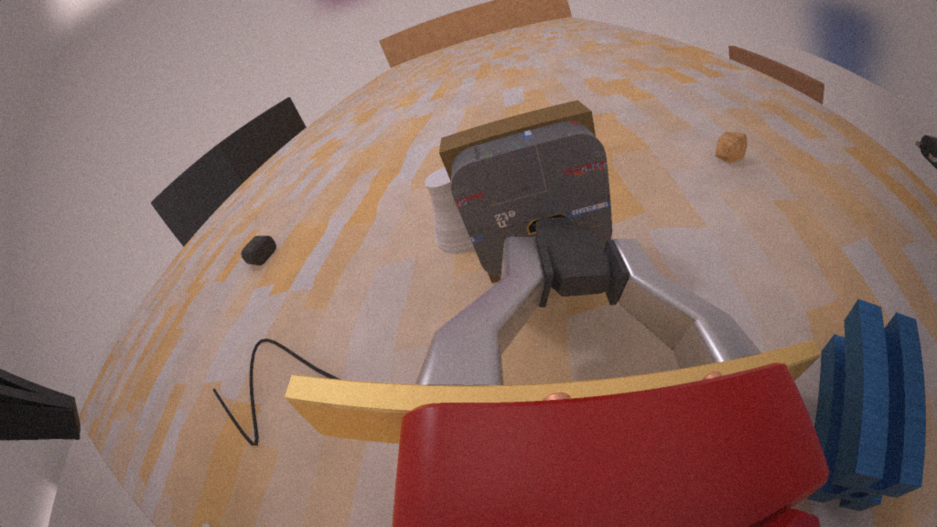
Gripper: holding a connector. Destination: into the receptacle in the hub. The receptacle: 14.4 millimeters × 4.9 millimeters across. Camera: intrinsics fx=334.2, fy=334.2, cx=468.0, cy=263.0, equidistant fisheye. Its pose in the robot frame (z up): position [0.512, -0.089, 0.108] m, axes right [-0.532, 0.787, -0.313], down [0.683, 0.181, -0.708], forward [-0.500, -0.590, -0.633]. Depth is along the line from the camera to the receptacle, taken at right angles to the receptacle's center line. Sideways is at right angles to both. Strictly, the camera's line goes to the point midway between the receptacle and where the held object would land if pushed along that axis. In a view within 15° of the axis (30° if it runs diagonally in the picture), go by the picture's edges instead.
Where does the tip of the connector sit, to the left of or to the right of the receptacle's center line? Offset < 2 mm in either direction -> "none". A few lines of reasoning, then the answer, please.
Tip at (555, 222), receptacle at (547, 223)
Gap along the axis ≈ 1.7 mm
Pushed straight in, it lands at (554, 219)
Its miss has a component of 7.0 px right
Scale that way ≈ 2.78 px/mm
Offset = 7.0 / 2.78 = 2.5 mm
Answer: right

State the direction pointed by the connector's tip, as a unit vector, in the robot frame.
[-0.78, -0.62, 0.00]

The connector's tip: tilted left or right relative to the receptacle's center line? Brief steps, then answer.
Tip at (555, 222)
30 mm back along its center line: (583, 281)
If it were straight, that would be at (577, 282)
The difference has a component of 5.5 px right
At about 3.47 px/mm, that's 5.5 / 3.47 = 1.6 mm
Its rear end leans asin(1.6 / 30) = 3° that way, so its tip points left
Answer: left

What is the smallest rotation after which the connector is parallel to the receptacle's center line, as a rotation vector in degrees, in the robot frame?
[0, 0, -3]

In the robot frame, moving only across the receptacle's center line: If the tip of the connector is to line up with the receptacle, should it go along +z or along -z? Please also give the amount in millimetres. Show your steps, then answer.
Move right ≈ -2.5 mm, along [-0.58, 0.81, 0.13]
Move to the far side ≈ 0.3 mm, along [-0.08, 0.11, -0.99]
z: -2.5 × 0.13 + 0.3 × -0.99 = -0.6 mm
Answer: 0.6 mm -z

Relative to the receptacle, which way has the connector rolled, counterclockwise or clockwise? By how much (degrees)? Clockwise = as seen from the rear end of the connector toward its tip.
18° clockwise
